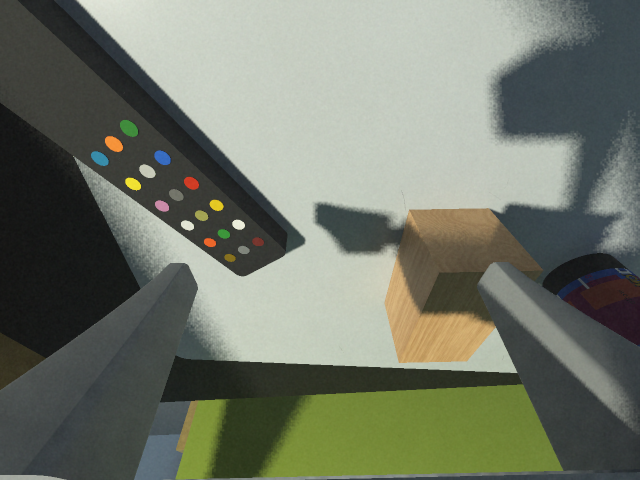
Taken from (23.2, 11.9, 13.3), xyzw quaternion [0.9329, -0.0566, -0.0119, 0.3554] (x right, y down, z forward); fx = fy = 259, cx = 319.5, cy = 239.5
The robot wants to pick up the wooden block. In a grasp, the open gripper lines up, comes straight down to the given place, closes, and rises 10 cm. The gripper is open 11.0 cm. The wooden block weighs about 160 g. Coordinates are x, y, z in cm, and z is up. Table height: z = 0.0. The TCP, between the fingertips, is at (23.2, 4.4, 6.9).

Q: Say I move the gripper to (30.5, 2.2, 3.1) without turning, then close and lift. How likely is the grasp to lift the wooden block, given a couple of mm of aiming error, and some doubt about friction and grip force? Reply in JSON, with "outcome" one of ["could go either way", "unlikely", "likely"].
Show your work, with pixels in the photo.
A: Open fingertips: (371, 235) and (577, 235)
Their height above the table: 3.1 cm
Way in: clear.
The fingers overlap it by 2.1 cm from their tips.
Width at the pads: 5.0 cm
Once gripped, the pads press on it head-on.
Weight: about 160 g
Center of mass: (440, 291), 5.0 cm horizontally from the middle of where it's gripped
The pads can hold that.
Answer: {"outcome": "likely"}

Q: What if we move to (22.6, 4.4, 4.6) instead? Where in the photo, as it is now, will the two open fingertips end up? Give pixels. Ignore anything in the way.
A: (199, 236) and (446, 236)

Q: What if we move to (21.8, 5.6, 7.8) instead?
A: (124, 276) and (466, 275)
